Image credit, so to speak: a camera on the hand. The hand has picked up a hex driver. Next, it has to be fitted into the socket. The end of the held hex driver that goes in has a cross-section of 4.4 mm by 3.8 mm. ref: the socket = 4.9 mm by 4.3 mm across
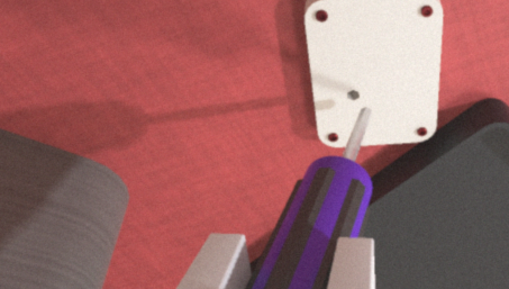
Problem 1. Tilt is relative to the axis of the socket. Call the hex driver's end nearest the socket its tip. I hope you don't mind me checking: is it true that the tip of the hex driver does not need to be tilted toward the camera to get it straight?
No

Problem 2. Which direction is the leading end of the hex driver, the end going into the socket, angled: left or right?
right

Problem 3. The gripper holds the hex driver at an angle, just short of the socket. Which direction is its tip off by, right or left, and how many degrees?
Right, 15 degrees

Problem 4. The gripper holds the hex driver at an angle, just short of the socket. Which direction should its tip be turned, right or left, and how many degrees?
Left, 15 degrees

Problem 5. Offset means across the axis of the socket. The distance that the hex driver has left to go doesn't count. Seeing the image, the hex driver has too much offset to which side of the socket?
The right

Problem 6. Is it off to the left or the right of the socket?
right

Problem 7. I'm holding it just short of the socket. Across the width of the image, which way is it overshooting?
To the right.
